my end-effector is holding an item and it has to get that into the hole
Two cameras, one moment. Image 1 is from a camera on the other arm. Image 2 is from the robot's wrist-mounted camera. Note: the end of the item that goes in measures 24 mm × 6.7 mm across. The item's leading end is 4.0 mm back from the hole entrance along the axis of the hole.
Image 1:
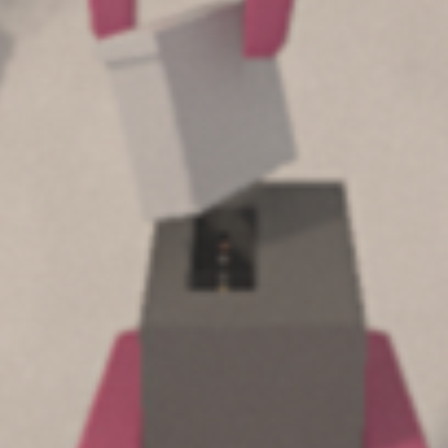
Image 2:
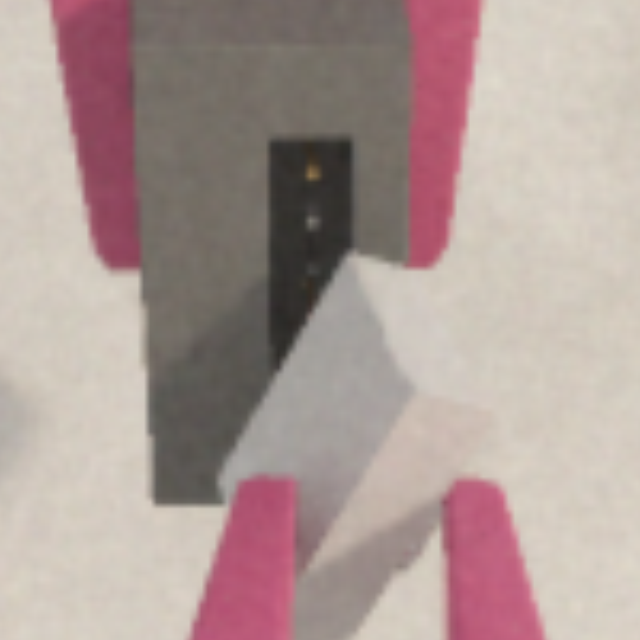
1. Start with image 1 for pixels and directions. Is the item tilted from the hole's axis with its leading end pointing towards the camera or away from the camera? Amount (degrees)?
9° towards
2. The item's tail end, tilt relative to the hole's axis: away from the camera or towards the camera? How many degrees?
9° away
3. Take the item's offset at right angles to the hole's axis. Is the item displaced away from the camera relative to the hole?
Yes
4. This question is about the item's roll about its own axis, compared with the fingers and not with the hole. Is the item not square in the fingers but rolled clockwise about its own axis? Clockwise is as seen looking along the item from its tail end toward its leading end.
Yes
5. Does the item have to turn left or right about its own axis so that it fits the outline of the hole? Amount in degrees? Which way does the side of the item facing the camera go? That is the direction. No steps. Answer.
26° right
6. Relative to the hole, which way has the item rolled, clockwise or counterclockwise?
Clockwise
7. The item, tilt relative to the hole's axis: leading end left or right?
Right
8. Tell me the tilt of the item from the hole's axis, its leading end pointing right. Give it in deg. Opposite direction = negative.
12
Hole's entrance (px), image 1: [223, 246]
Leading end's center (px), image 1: [224, 188]
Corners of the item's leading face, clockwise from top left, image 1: [141, 221], [248, 164], [300, 158], [197, 215]
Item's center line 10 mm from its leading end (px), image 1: [203, 96]
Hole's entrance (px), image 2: [313, 278]
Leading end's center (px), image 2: [314, 378]
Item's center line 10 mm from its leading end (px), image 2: [347, 458]
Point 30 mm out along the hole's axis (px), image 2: [329, 484]
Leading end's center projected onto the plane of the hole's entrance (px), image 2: [312, 353]
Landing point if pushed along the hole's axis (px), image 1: [224, 223]
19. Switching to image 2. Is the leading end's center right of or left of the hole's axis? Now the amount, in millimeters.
0.5 mm left
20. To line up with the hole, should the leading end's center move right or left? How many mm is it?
0.5 mm right
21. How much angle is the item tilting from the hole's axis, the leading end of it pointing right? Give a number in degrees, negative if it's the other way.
-12
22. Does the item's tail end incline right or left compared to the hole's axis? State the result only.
Right
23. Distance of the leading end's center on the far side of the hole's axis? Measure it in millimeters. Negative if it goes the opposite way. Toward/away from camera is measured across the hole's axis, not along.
6.8
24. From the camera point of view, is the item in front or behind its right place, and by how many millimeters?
Behind, 6.8 mm
